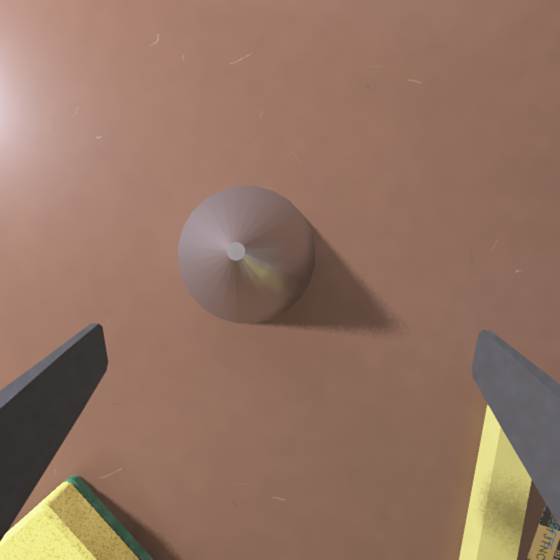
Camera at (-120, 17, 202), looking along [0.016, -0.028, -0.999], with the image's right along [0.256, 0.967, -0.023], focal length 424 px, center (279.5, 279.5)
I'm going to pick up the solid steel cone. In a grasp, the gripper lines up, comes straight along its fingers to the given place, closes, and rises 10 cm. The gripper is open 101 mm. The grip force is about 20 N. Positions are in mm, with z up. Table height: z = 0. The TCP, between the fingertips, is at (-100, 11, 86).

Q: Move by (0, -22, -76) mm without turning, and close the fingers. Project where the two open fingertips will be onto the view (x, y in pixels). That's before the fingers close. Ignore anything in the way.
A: (130, 326) and (352, 330)

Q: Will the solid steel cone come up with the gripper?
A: No
